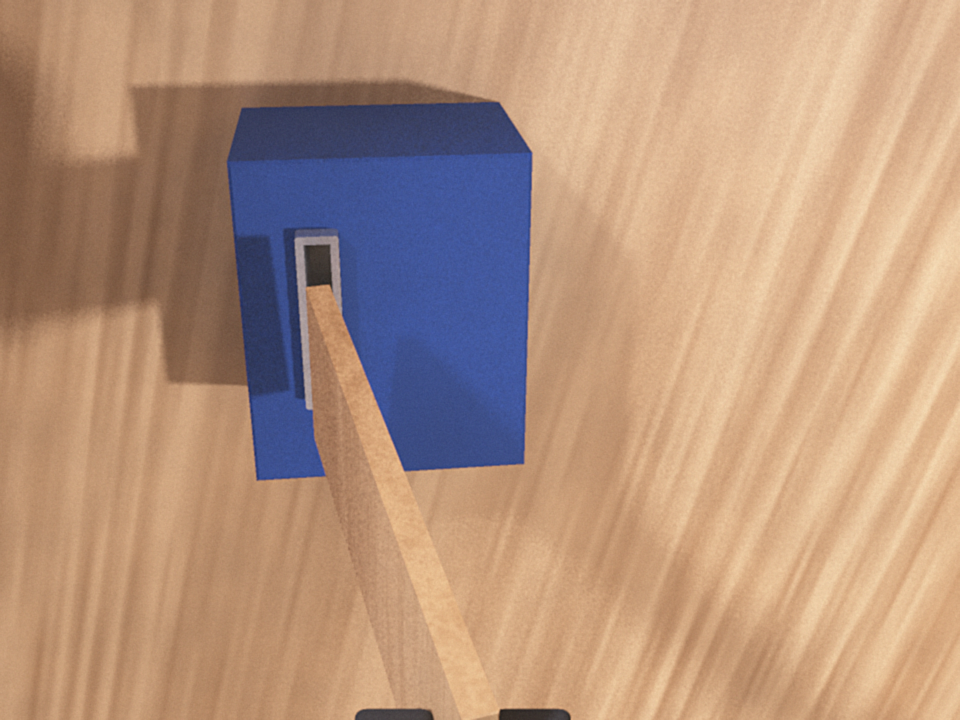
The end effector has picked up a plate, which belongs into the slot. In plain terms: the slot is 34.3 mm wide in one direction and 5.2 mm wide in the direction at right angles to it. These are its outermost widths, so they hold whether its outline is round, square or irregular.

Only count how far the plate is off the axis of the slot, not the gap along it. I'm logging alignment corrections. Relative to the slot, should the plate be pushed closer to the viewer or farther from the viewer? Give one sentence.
It should be pushed closer to the viewer.
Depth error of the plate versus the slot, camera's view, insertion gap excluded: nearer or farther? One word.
farther
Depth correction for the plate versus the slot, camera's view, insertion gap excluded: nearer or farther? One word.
nearer
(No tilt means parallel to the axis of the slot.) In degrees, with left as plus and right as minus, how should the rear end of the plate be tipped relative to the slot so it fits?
+10.2°
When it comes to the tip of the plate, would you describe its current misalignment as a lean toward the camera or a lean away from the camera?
Toward
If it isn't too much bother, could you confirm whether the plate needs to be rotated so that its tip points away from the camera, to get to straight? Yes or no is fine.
Yes
